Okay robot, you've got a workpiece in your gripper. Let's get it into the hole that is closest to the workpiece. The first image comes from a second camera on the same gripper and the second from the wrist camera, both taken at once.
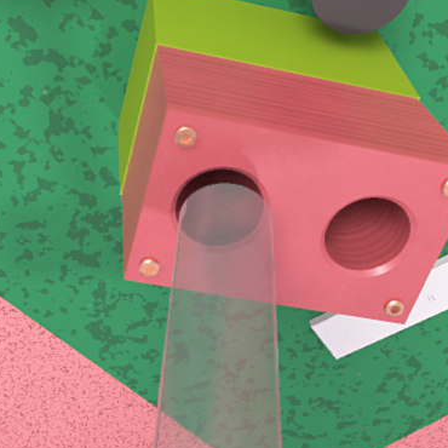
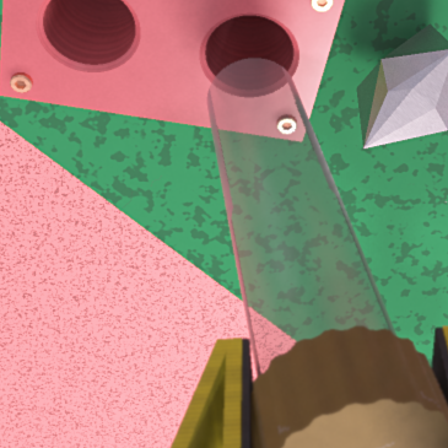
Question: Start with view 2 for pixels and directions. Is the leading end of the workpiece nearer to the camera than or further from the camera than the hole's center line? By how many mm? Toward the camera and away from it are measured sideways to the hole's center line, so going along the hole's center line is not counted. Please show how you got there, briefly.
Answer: View 2: leading end at [251, 96], hole at [249, 56]
View 1: leading end at [225, 219], hole at [220, 211]
Let g be the gap along the axis, d the offset away from view 2's camera, and s the offset to the right in view 2
s ≈ 0.4 mm
In view 2 it looks 9.6 mm out along the axis: 0.54 g + 0.84 d = 9.6
In view 1 it looks 2.0 mm out along the axis: 0.52 g - 0.82 d - 0.23 s = 2.0
Solving: g = 10.9 mm, d = 4.4 mm
Answer: 4.4 mm further

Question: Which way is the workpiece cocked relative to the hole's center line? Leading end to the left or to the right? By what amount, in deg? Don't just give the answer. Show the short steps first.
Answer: Leading end at [251, 96]
50 mm back along its center line: [289, 227]
If it were straight, that would be at [251, 253]
The difference has a component of 37.6 px to the right
At about 5.42 px/mm, that's 37.6 / 5.42 = 6.9 mm
Its back end leans asin(6.9 / 50) = 8° that way, so its leading end points to the left
Answer: 8 degrees left

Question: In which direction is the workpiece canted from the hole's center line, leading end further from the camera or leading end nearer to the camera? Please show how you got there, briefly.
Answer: Leading end at [251, 96]
50 mm back along its center line: [289, 227]
If it were straight, that would be at [251, 253]
The difference has a component of 22.6 px nearer to the camera
At about 3.92 px/mm, that's 22.6 / 3.92 = 5.8 mm
Its back end leans asin(5.8 / 50) = 7° that way, so its leading end points further from the camera
Answer: Further

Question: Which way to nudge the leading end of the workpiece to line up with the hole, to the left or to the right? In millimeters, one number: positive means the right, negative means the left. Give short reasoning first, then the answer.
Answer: Leading end at [251, 96], hole at [249, 56]
Gap along the axis ≈ 11.0 mm
Pushed straight in, it lands at [251, 71]
Its miss has a component of 1.7 px to the right
Scale that way ≈ 4.0 px/mm
Offset = 1.7 / 4.0 = 0.4 mm
Answer: -0.4
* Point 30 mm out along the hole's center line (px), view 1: [236, 282]
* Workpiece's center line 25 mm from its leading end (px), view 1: [222, 291]
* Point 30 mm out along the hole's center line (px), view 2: [249, 131]
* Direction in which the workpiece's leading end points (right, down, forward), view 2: [-0.18, -0.41, 0.89]
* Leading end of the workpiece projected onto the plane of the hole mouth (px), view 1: [219, 196]

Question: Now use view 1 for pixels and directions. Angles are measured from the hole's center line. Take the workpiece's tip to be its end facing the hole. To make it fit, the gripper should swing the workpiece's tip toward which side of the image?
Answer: Left

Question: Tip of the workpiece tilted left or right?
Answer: Right
